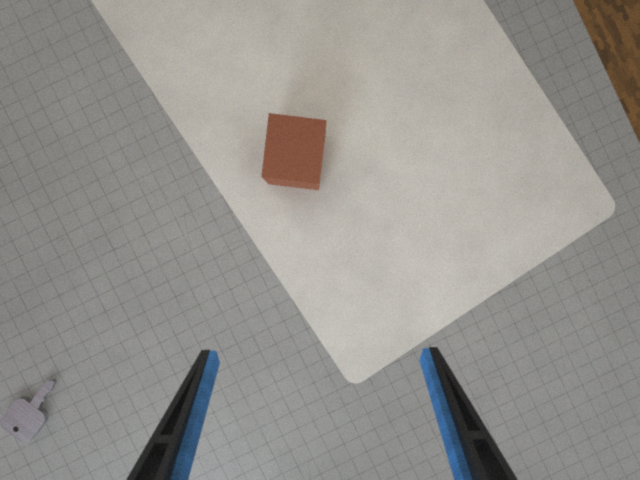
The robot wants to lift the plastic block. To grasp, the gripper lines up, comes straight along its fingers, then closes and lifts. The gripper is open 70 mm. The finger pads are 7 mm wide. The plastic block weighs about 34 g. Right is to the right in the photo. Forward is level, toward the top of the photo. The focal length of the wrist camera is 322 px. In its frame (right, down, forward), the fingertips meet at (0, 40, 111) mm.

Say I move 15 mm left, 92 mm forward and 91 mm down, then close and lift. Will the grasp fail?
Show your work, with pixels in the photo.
Open fingertips: (238, 154) and (350, 153)
Their height above the table: 20 mm
Way in: clear.
The fingers overlap it by 12 mm from their tips.
Width at the pads: 36 mm
Once gripped, the pads press on it about 5° from head-on.
Weight: about 34 g
Center of mass: (295, 154)
The pads can hold that.
Answer: No.
